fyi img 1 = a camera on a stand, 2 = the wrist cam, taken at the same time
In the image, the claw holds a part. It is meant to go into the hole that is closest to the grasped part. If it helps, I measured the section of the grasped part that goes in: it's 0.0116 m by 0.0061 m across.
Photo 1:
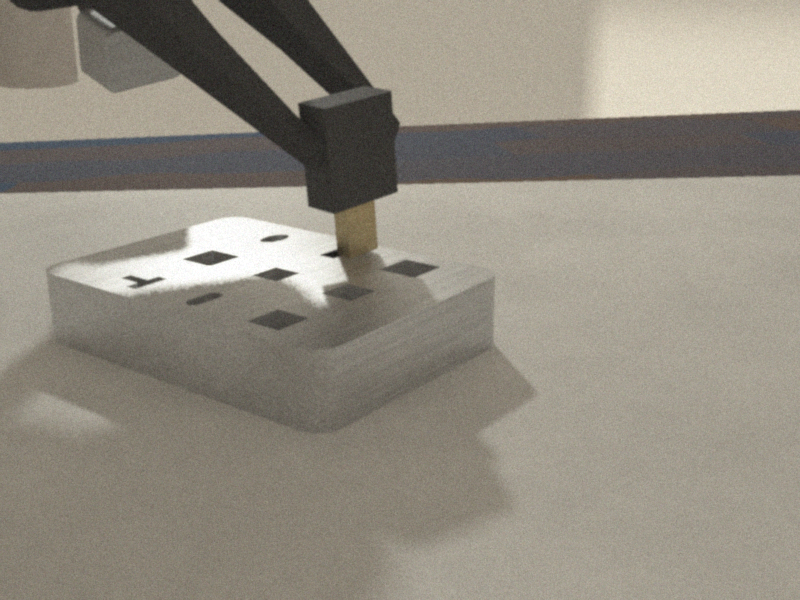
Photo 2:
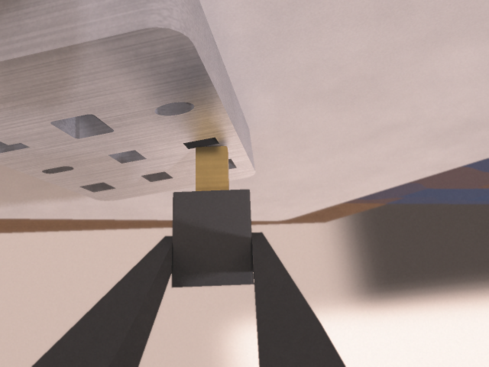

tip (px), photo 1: [357, 251]
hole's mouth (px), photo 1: [338, 252]
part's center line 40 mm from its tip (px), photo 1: [347, 126]
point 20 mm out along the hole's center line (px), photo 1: [337, 190]
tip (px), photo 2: [212, 149]
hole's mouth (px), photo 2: [201, 143]
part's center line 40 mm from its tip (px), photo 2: [213, 258]
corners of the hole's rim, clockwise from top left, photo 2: [182, 143], [215, 137], [219, 143], [188, 149]
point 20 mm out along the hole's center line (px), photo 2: [206, 196]
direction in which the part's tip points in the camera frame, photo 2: [-0.04, -0.96, 0.27]
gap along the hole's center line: 1 mm
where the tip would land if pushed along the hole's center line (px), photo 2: [212, 147]
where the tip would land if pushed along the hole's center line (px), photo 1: [357, 253]
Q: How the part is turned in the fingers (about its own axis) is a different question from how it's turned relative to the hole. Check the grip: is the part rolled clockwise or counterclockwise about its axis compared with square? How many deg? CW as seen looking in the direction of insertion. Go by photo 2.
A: 0°
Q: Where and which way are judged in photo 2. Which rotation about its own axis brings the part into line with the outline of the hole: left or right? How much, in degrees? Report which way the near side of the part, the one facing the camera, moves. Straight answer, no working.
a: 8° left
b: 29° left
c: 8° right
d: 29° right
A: a
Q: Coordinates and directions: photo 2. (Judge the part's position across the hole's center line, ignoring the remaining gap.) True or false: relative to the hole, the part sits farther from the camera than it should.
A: True
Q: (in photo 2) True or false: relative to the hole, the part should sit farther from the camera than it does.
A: False
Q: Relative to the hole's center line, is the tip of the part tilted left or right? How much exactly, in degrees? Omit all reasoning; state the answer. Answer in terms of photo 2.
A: right, 5°
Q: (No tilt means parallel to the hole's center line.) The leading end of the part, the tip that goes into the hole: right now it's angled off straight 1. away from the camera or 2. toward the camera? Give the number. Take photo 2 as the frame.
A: 2
